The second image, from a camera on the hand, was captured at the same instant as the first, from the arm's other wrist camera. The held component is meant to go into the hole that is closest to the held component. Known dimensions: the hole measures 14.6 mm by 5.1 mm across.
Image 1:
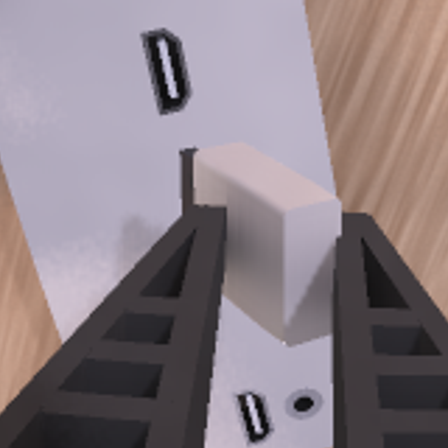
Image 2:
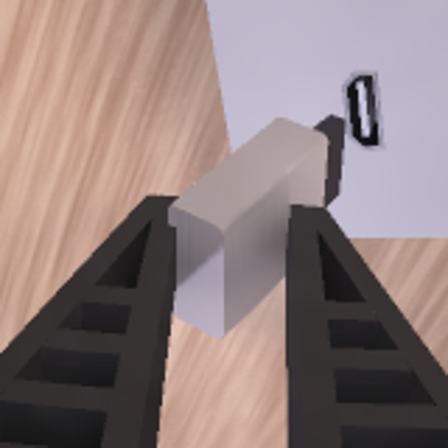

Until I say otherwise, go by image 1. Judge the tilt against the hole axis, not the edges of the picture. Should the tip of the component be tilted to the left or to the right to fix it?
The tip should be tilted to the right.
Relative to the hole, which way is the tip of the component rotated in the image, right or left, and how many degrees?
Left, 21 degrees
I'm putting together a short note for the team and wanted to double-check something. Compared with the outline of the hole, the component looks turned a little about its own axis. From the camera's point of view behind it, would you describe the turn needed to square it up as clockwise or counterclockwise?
Counterclockwise
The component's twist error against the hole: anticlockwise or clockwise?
The twist error is clockwise.
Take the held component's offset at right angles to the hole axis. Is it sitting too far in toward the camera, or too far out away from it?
Too far out away from it
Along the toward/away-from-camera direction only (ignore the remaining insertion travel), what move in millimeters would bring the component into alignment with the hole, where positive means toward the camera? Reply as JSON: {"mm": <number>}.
{"mm": 8.7}
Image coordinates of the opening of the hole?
(168, 71)
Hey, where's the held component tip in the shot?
(193, 189)
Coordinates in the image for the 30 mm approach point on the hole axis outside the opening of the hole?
(183, 134)
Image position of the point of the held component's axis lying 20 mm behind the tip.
(256, 234)
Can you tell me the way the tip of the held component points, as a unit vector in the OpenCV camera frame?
[-0.60, -0.23, 0.76]
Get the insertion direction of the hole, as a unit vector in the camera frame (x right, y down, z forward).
[-0.29, -0.34, 0.90]
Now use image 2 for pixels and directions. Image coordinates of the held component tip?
(331, 152)
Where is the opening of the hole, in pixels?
(362, 111)
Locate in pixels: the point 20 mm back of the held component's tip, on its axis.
(258, 218)
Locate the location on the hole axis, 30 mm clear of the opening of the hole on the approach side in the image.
(336, 194)
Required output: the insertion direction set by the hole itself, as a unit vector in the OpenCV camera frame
[0.16, -0.41, 0.90]
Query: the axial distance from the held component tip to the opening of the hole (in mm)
31.8
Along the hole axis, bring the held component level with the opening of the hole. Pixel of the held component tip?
(360, 69)
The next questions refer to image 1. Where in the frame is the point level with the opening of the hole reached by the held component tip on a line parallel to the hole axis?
(175, 114)
